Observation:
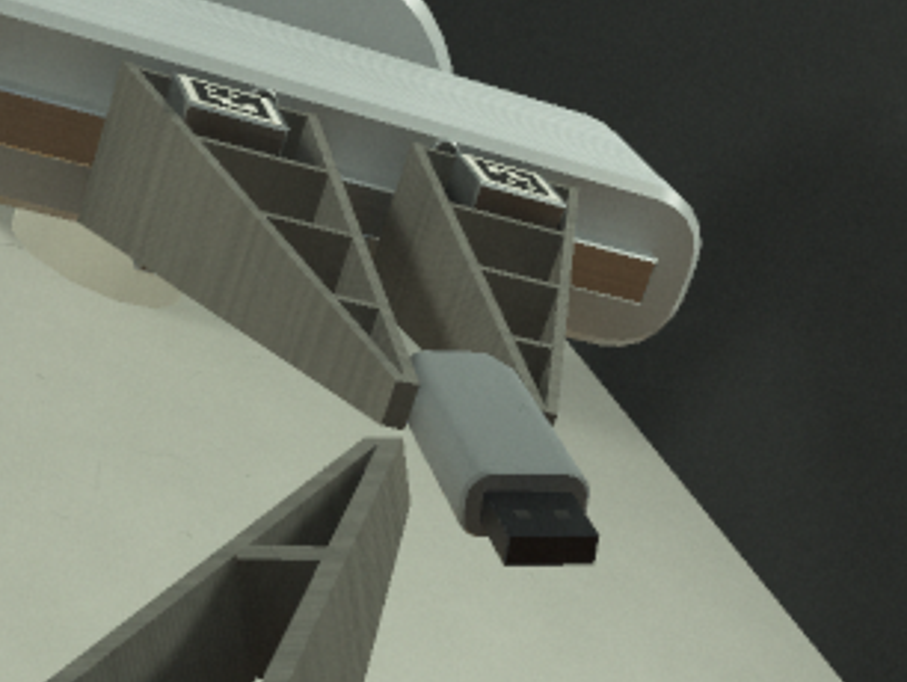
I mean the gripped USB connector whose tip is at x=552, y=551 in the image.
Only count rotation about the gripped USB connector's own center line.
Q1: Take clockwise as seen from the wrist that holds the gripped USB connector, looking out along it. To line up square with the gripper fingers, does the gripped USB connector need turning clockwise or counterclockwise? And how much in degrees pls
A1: 11 degrees counterclockwise
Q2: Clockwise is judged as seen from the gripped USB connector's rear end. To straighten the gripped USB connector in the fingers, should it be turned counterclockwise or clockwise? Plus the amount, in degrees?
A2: 11 degrees counterclockwise
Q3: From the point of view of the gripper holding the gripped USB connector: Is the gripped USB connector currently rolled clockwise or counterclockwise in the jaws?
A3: Clockwise
